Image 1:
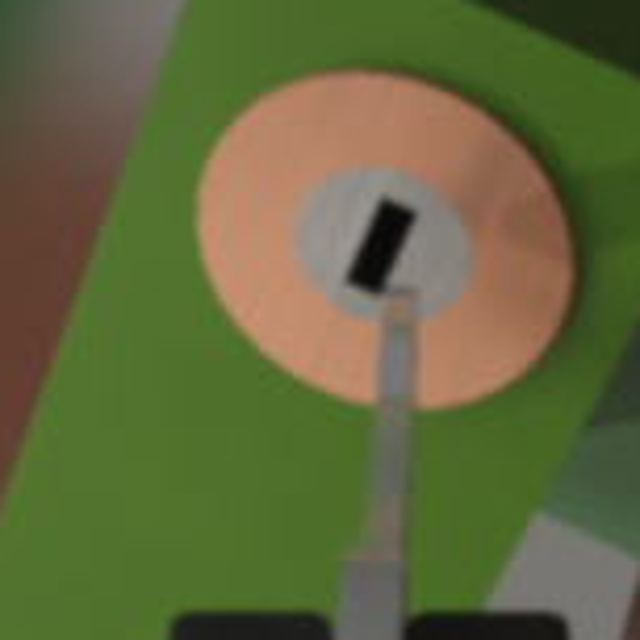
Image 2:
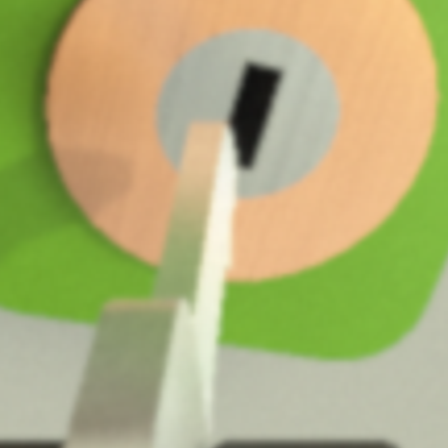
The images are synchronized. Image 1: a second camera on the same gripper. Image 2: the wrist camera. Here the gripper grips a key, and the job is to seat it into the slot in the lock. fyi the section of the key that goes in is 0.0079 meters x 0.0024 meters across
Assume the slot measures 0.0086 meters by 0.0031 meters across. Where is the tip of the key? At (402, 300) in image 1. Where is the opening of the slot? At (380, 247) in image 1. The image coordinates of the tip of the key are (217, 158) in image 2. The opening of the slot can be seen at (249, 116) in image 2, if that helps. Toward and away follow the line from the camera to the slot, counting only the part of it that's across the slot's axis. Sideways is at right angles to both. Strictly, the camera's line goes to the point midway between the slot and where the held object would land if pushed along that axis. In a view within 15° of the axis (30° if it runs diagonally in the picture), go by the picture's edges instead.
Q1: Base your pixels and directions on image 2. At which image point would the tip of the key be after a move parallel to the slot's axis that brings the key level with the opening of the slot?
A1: (206, 118)
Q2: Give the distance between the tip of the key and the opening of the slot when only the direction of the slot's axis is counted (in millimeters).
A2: 6.3 mm
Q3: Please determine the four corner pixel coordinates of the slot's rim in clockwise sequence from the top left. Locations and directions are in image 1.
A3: (381, 194), (419, 212), (380, 298), (343, 281)
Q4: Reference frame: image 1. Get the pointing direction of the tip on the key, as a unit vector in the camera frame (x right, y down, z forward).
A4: [0.05, -0.48, 0.87]
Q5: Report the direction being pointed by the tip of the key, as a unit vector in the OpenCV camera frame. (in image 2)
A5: [-0.05, -0.57, 0.82]
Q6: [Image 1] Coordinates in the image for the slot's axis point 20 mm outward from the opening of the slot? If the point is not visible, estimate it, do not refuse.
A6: (307, 400)
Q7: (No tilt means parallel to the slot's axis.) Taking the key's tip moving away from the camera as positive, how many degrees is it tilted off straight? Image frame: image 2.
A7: 6°
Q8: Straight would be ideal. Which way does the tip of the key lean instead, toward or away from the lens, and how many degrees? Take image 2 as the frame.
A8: Away from the lens, 6°
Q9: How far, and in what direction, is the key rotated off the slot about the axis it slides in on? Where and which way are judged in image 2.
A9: 21 degrees counterclockwise
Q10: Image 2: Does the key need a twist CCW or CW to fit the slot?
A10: It needs a 21° twist CW.
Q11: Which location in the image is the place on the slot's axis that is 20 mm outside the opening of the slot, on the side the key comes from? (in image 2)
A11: (296, 258)
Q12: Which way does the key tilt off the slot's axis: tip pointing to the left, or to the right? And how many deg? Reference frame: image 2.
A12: right, 10°
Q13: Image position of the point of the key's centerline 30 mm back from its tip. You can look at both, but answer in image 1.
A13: (380, 608)
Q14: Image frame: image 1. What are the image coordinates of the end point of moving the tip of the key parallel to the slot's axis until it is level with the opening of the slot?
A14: (422, 255)
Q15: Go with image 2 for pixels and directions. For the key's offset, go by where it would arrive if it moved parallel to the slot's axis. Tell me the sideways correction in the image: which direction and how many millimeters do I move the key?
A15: Right, 3.1 mm
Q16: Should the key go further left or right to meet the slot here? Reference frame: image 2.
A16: right
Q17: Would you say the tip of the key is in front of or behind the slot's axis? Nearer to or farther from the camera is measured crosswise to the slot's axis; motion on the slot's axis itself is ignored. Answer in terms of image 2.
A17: in front
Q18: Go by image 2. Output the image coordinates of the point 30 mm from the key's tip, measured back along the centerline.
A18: (176, 399)
